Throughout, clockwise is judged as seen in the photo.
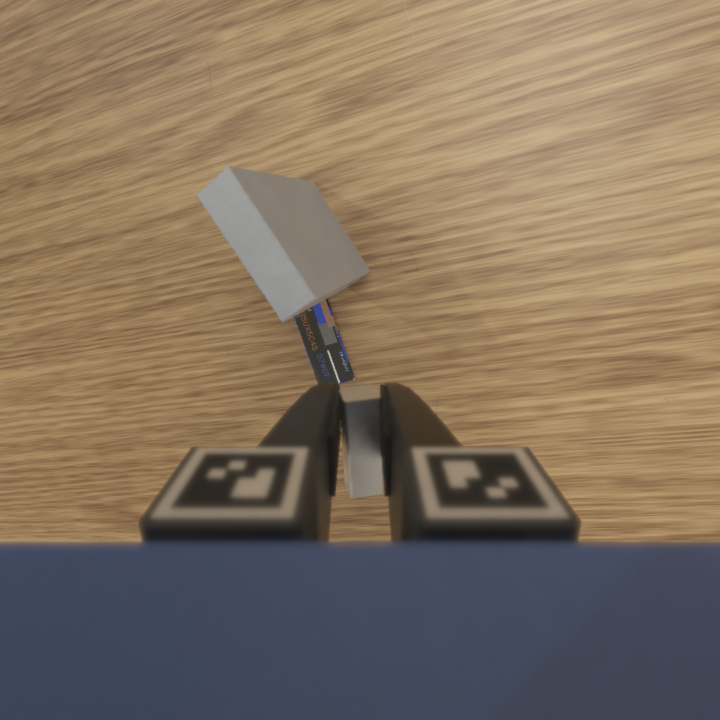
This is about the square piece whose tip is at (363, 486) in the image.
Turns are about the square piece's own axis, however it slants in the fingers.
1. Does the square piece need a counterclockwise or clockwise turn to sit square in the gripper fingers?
clockwise
